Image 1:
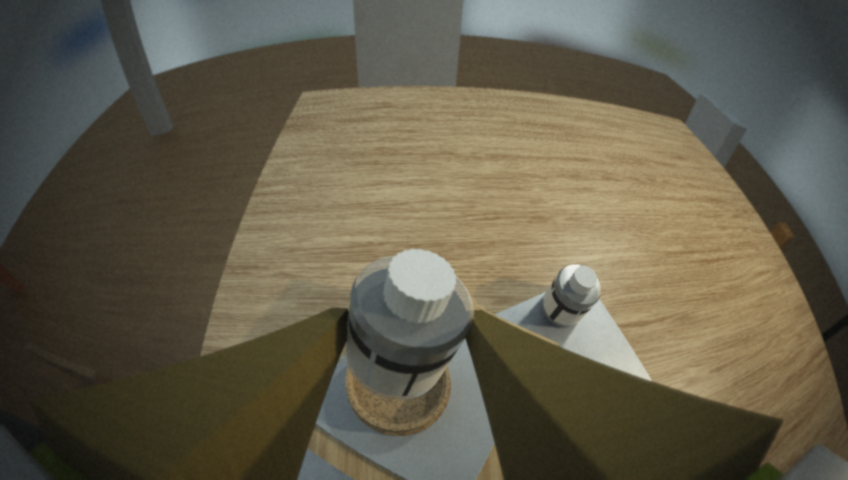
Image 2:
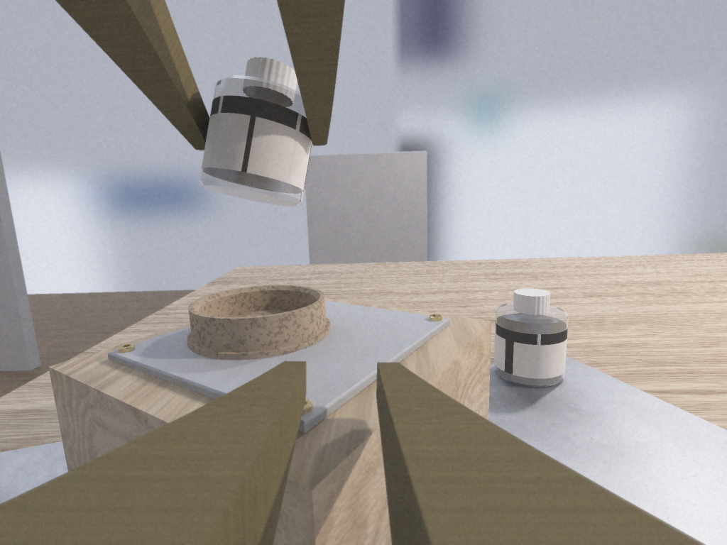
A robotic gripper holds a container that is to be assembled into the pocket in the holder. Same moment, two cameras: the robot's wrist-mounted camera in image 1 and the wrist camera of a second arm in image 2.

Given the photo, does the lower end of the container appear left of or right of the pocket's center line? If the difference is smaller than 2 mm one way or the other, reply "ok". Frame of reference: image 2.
ok
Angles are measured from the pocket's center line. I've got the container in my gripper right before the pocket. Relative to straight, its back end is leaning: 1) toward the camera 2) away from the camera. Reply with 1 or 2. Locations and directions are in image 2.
2
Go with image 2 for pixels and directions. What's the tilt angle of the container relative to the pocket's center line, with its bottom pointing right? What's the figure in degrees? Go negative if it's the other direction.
-14
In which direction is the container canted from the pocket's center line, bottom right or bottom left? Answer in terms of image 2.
Left
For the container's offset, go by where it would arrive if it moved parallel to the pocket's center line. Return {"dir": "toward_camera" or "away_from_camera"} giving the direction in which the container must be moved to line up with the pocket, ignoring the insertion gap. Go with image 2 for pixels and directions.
{"dir": "away_from_camera"}
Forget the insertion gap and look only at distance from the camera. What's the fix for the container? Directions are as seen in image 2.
Move it away from the camera.
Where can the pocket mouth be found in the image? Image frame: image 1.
(397, 379)
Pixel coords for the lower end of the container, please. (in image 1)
(394, 356)
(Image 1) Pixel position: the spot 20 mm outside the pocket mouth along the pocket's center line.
(395, 370)
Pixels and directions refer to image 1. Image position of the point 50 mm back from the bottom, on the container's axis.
(418, 285)
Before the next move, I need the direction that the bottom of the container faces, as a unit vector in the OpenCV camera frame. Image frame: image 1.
[-0.23, 0.74, 0.64]
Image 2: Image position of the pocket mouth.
(259, 299)
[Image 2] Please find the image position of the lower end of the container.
(251, 196)
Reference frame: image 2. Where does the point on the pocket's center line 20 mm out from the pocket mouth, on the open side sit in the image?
(255, 256)
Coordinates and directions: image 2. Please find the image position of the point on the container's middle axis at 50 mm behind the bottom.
(270, 83)
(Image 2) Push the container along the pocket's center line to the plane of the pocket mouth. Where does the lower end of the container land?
(259, 299)
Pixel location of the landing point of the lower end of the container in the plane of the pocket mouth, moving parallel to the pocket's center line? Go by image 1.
(398, 381)
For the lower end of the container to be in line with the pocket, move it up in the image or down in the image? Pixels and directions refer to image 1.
Up
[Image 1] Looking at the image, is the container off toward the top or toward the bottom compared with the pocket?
It's off toward the bottom of the image.
